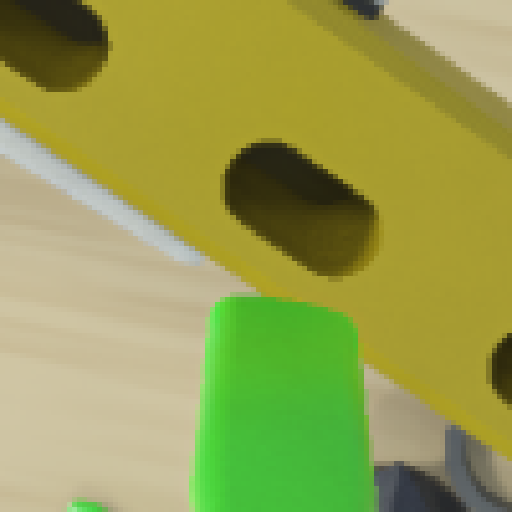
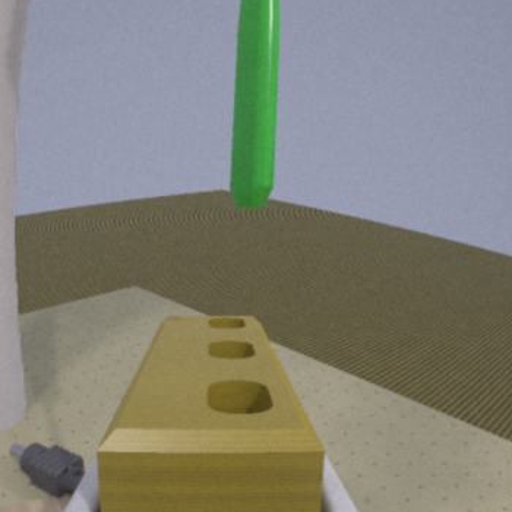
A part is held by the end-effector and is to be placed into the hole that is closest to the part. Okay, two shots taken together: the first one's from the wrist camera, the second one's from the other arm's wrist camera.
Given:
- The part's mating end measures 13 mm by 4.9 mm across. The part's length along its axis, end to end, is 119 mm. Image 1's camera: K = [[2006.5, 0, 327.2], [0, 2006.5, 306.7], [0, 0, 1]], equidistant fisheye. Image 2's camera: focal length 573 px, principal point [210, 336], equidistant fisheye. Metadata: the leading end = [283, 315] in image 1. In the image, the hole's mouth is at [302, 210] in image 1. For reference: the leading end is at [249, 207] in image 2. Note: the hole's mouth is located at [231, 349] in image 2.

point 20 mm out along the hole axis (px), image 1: [307, 258]
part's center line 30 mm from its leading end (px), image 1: [283, 446]
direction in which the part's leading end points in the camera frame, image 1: [-0.02, -0.32, 0.95]
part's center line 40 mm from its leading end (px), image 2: [258, 22]
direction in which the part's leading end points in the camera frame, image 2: [-0.05, 0.98, 0.17]
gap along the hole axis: 29.2 mm
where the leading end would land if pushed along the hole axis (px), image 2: [248, 349]
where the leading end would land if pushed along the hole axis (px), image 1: [279, 237]
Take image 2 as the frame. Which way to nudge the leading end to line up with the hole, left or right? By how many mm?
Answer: left, 3.6 mm
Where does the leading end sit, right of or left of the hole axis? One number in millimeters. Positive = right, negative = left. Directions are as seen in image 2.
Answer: +3.6
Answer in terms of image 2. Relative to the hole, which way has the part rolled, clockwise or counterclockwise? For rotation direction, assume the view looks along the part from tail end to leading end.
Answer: counterclockwise
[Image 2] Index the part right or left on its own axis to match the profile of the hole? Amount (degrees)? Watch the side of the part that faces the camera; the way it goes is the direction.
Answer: left, 25°
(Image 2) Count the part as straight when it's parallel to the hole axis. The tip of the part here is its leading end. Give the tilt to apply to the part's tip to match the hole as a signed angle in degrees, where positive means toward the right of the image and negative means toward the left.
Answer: +3°
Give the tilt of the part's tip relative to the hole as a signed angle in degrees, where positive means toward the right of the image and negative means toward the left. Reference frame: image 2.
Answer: -3°
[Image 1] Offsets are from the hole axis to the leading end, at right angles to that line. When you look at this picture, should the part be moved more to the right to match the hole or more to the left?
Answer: right
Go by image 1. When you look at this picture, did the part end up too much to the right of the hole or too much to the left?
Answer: left
